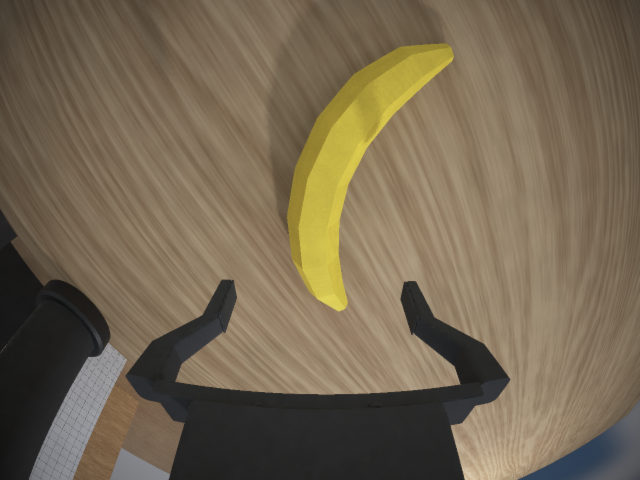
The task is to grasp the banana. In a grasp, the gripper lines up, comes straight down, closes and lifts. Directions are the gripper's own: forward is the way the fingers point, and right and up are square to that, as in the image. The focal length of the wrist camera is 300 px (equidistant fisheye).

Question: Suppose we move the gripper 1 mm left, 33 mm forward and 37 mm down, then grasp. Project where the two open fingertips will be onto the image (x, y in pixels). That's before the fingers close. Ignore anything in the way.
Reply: [254, 301] and [380, 303]

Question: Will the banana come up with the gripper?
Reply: No

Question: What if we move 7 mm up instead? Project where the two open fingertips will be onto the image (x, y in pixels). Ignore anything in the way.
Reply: [233, 277] and [404, 278]

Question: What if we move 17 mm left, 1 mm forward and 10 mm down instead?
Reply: [207, 301] and [365, 305]
